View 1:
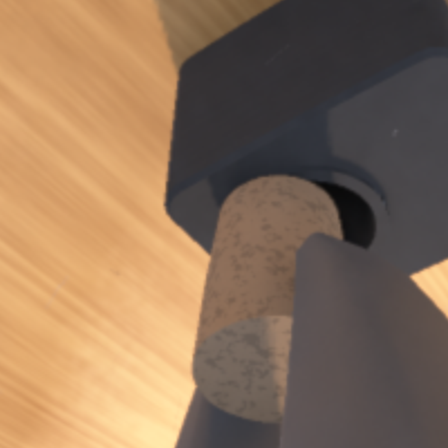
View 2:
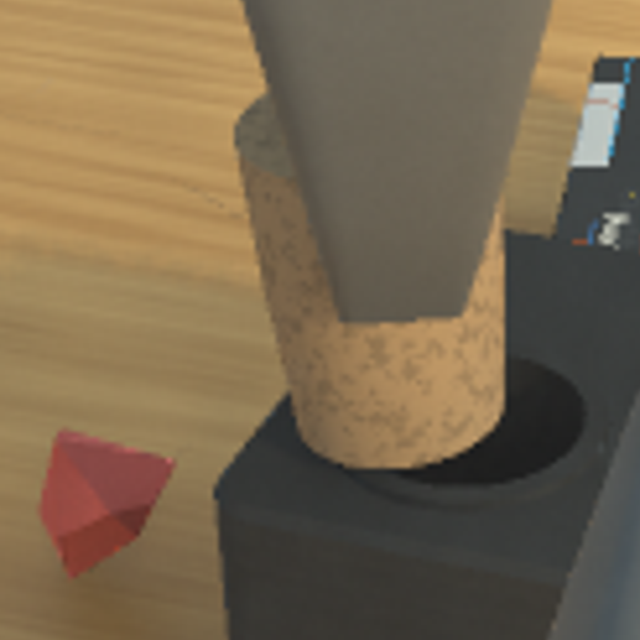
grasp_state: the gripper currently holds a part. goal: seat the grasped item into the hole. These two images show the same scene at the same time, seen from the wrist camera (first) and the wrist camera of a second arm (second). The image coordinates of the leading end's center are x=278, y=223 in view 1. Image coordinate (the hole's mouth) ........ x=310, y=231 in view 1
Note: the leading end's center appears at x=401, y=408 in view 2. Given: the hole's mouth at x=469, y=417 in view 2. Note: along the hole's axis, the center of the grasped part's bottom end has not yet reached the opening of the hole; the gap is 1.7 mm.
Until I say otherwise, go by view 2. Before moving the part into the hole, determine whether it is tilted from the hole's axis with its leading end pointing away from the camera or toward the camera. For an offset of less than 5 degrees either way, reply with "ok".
ok
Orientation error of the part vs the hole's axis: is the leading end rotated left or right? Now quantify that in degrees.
Right, 3 degrees
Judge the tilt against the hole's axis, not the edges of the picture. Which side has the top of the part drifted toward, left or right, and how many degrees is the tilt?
Left, 3°
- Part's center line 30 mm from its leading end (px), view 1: x=277, y=344
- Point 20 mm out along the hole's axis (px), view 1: x=317, y=309
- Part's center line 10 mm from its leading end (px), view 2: x=391, y=332
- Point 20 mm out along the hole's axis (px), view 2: x=464, y=264
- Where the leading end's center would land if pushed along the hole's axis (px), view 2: x=401, y=421
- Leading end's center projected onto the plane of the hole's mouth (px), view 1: x=278, y=217
